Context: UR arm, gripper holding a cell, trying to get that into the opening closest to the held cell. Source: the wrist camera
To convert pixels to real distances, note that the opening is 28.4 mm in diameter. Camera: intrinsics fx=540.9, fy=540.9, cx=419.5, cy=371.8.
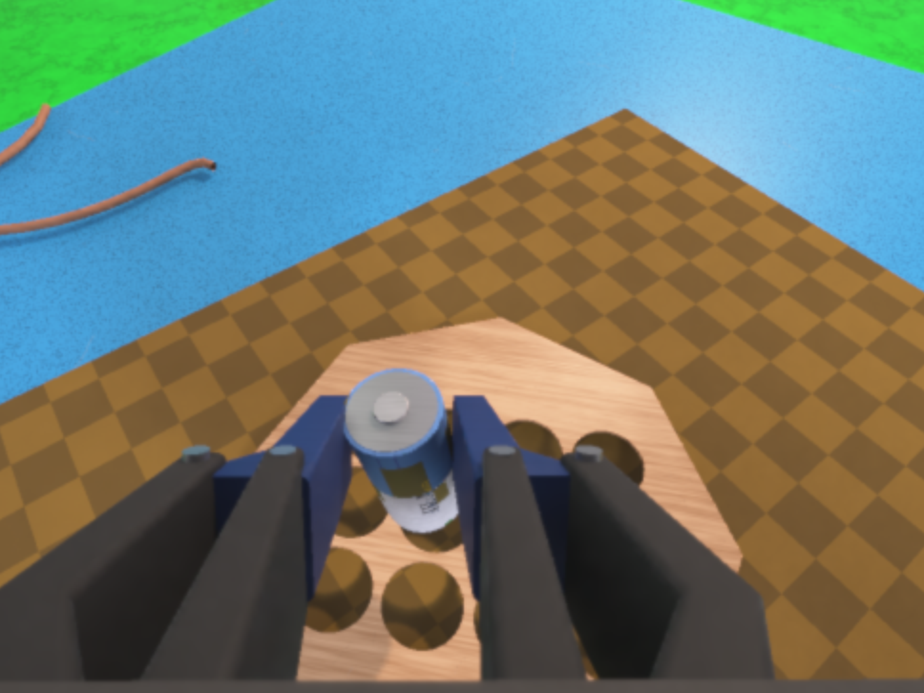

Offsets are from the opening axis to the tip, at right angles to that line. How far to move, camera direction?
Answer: 3.8 mm away from the camera.
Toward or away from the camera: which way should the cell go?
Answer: Away from the camera
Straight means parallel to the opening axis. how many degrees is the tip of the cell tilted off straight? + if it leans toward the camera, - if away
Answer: +2.6°
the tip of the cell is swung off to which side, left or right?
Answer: right
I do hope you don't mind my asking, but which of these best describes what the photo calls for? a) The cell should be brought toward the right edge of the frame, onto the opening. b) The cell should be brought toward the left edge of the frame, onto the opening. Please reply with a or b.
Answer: a
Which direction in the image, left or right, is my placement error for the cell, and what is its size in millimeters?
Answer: Left, 4.5 mm
